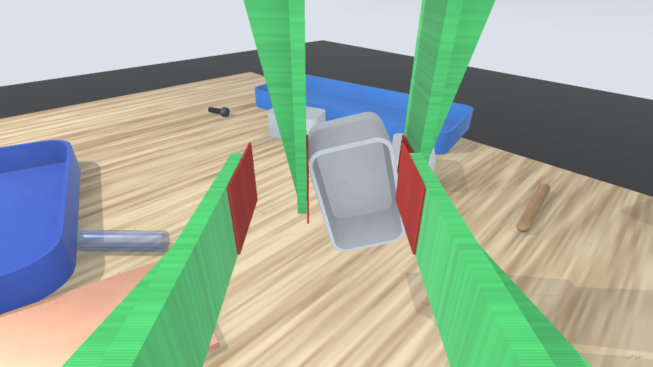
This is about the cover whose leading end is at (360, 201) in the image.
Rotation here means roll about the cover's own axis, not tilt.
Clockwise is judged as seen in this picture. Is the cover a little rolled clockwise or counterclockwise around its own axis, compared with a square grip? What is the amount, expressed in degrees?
Counterclockwise, 14°
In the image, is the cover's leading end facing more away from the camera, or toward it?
Toward
